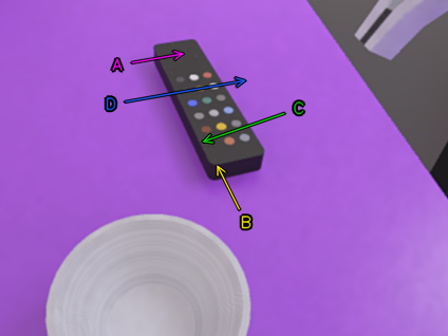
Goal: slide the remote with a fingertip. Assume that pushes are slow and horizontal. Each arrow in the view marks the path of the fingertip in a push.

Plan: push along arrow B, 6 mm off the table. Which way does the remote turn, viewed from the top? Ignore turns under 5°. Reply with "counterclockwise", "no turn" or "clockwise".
no turn
